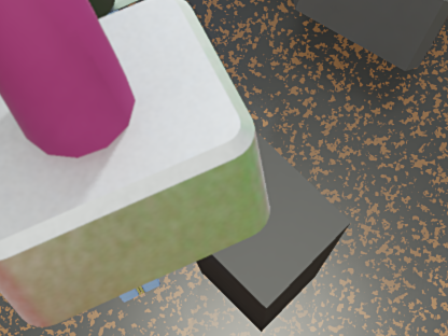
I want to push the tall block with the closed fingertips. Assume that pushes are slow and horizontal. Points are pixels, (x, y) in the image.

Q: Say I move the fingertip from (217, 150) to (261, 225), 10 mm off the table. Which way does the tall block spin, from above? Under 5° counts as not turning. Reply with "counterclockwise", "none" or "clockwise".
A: clockwise
